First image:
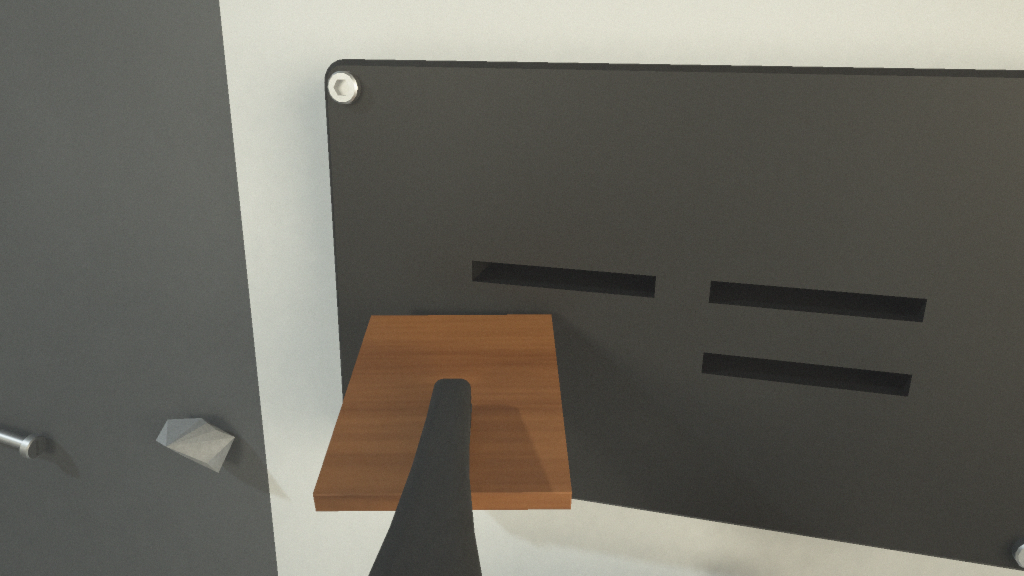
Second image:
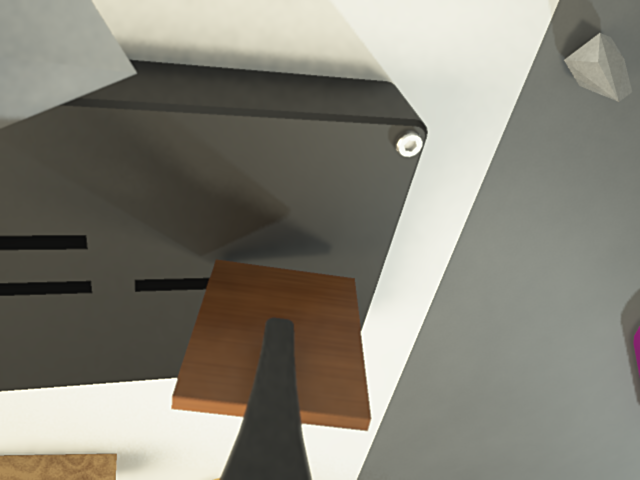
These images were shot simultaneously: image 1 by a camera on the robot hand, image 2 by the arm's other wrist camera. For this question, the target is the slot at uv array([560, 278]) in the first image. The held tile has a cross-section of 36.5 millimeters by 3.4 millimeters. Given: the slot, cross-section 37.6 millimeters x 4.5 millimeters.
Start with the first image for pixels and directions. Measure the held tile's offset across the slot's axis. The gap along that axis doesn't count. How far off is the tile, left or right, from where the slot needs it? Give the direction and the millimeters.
19.1 mm left
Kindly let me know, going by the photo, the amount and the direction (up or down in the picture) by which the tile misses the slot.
Down, 8.6 mm
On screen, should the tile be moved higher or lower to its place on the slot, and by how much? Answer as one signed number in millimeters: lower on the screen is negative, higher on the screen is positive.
+8.6 mm
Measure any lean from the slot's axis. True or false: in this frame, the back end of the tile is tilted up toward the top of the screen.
False
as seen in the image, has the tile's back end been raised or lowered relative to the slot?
it's been lowered.
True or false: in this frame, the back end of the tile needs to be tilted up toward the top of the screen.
True
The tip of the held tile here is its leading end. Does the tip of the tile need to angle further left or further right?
Further right
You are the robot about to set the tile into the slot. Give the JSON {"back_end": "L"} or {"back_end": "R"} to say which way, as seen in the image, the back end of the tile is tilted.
{"back_end": "R"}
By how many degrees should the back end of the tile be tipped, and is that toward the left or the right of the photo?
14°, toward the left.
